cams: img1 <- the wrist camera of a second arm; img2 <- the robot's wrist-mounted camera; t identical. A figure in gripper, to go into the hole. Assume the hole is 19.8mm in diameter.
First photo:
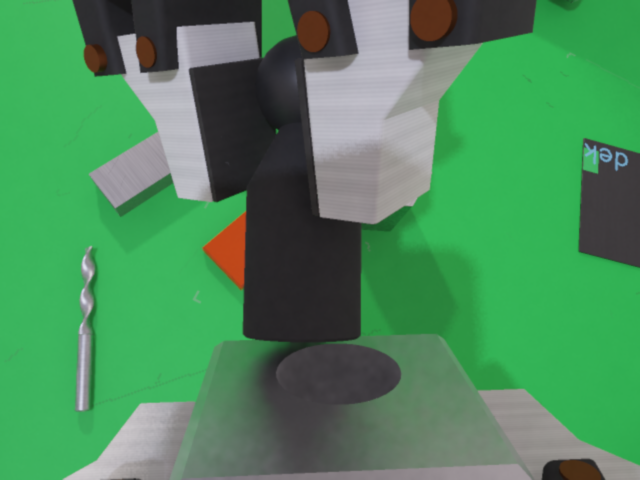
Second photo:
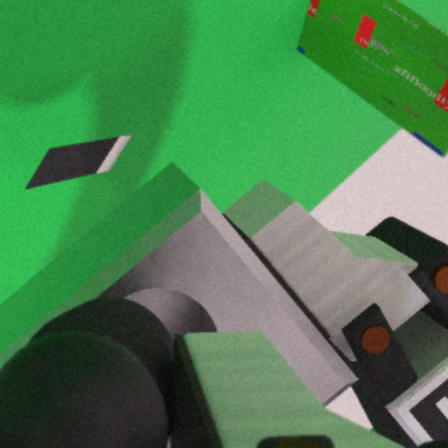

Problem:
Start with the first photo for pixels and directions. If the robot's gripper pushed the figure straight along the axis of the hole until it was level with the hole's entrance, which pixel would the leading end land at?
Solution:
[302, 358]
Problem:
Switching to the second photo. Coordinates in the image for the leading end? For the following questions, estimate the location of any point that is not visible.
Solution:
[111, 364]
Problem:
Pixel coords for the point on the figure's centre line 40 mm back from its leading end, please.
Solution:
[77, 422]
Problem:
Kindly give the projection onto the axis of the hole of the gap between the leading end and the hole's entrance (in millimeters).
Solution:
3.9 mm
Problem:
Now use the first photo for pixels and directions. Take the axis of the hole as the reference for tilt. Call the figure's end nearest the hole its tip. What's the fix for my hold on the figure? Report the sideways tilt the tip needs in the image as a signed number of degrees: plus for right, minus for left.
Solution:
2°
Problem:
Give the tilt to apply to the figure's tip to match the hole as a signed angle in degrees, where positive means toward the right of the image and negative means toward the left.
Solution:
+2°
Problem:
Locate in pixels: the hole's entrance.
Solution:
[338, 370]
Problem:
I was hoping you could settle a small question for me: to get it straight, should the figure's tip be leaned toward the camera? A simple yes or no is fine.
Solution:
No
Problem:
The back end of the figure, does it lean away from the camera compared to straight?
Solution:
Yes
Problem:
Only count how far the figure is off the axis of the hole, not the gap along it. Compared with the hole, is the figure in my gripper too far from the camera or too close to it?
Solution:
It's too far from the camera.
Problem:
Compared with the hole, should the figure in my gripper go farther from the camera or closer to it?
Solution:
It should go closer to the camera.
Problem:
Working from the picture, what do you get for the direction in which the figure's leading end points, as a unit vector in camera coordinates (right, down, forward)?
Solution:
[-0.01, 1.00, -0.10]
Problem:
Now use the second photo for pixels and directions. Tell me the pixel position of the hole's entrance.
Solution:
[156, 350]
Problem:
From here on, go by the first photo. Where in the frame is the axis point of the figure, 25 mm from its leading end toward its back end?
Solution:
[304, 187]
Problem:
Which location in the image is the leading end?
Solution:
[301, 336]
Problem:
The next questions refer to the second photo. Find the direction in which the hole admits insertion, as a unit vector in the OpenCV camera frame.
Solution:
[-0.05, -0.09, 0.99]
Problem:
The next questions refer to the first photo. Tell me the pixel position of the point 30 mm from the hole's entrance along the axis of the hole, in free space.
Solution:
[337, 182]
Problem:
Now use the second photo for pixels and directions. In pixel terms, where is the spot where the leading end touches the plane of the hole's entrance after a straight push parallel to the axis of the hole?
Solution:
[109, 353]
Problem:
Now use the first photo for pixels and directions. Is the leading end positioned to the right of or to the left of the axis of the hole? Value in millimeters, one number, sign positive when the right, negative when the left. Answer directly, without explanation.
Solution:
-5.9
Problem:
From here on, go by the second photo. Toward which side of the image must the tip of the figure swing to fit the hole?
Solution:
Left
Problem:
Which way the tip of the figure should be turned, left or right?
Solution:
It should be turned to the left.
